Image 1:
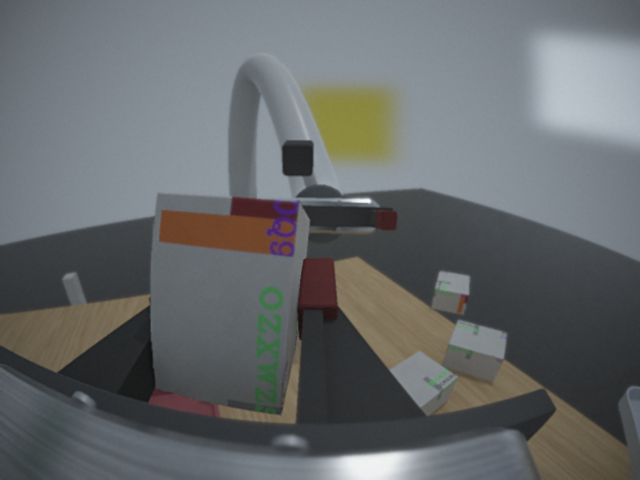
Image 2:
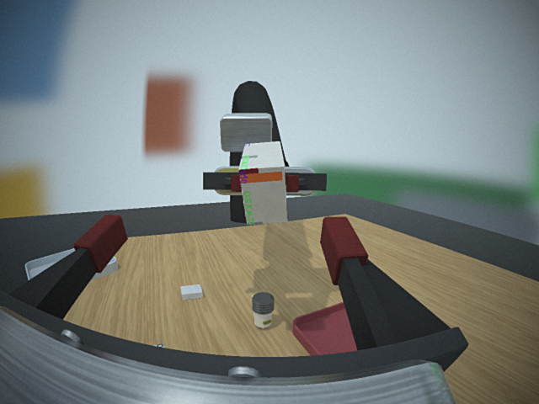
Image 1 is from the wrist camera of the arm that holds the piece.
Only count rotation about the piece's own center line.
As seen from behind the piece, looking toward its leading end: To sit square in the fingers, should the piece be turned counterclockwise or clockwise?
Counterclockwise
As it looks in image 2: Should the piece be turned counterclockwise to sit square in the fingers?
No
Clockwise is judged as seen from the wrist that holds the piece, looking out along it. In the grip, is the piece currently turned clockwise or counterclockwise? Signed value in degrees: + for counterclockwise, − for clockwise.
-5.6
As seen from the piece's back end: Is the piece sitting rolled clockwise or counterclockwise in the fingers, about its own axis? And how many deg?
Clockwise, 5.6°
